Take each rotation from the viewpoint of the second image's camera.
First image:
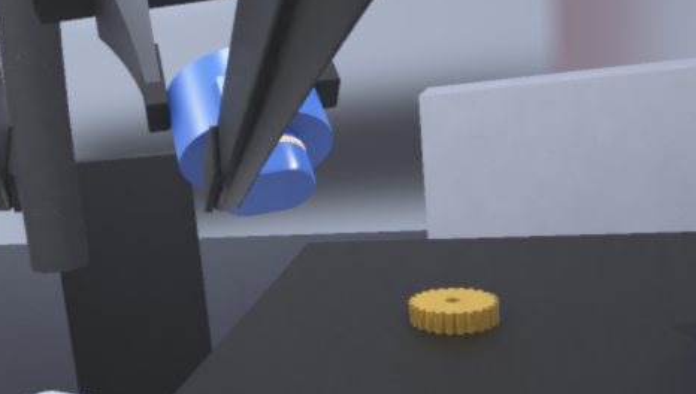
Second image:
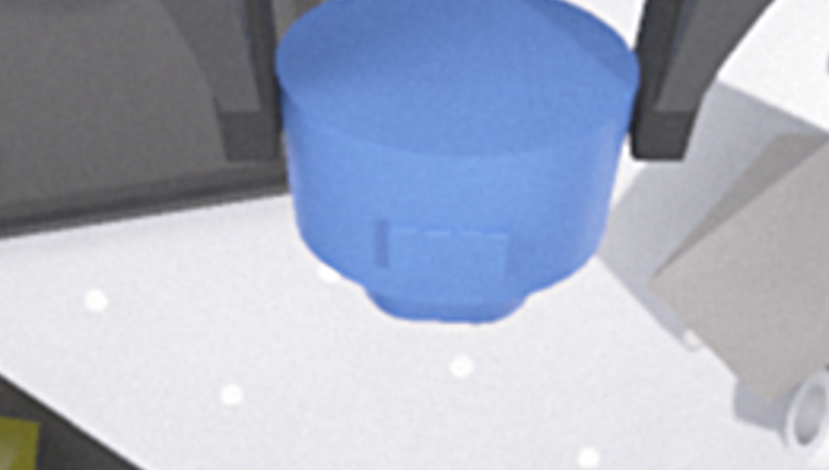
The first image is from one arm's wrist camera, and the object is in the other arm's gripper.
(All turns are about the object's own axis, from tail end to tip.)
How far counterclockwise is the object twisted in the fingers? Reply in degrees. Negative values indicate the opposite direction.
-4
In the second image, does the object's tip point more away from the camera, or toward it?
Away
